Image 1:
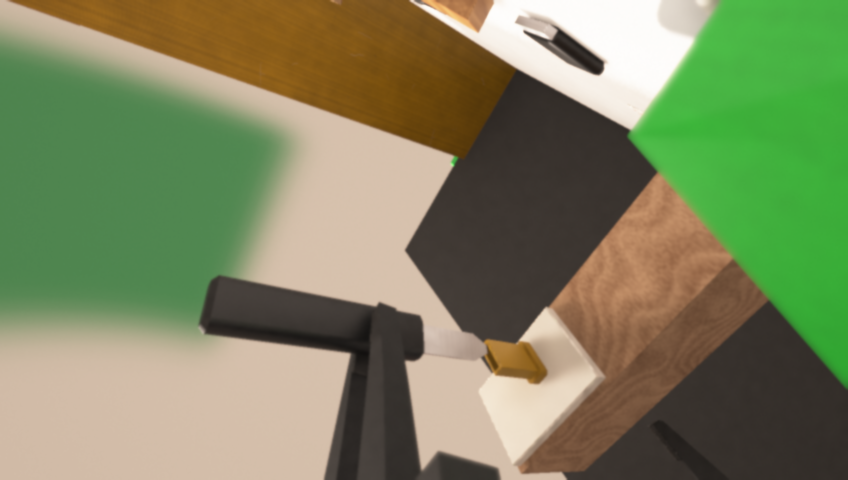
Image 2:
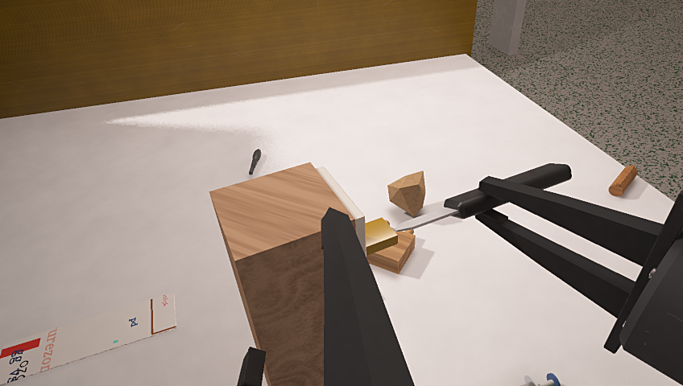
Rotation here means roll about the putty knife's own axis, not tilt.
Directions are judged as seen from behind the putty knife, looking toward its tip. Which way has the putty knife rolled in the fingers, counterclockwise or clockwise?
clockwise
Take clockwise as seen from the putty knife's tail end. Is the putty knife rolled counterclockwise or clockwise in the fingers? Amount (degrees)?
clockwise, 26°
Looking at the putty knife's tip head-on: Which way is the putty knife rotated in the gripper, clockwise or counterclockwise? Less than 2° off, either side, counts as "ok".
counterclockwise
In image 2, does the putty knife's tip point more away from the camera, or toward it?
toward
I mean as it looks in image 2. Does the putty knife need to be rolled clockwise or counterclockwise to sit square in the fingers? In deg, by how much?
clockwise, 26°
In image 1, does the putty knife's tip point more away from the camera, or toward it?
away
